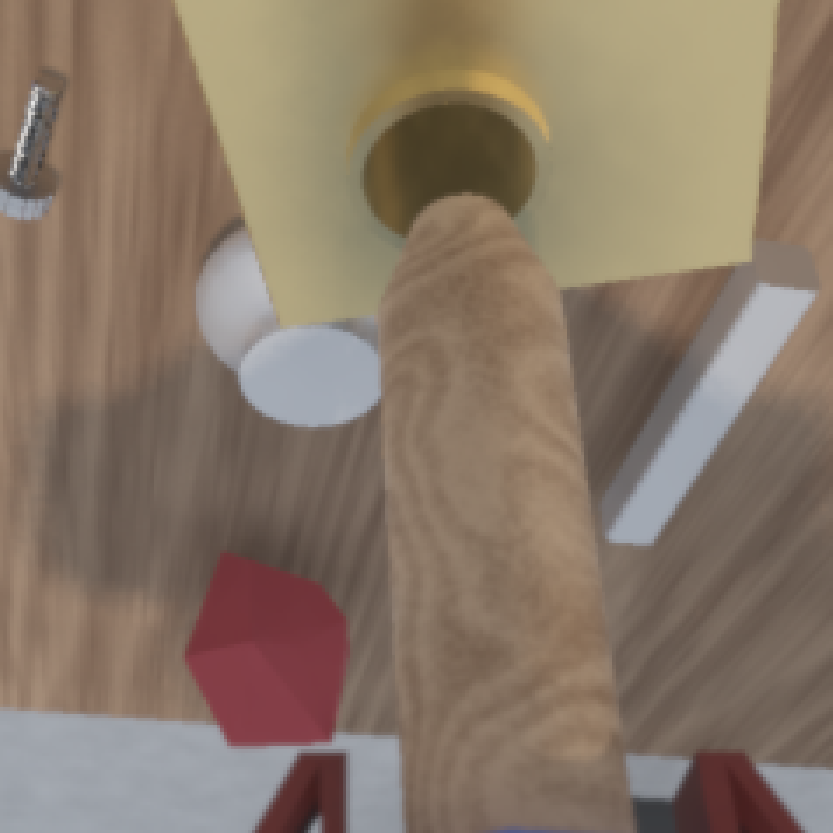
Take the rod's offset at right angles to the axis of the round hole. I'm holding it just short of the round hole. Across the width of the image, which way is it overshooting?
To the right.
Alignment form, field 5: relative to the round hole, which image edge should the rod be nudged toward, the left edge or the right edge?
Left edge
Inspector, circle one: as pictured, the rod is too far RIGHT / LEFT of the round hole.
Right
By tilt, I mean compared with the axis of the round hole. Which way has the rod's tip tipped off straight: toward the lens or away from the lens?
Toward the lens, by 5°.
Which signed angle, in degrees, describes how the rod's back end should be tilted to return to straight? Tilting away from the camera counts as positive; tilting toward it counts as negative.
-5°
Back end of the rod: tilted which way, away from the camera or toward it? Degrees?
Away from the camera, 5°
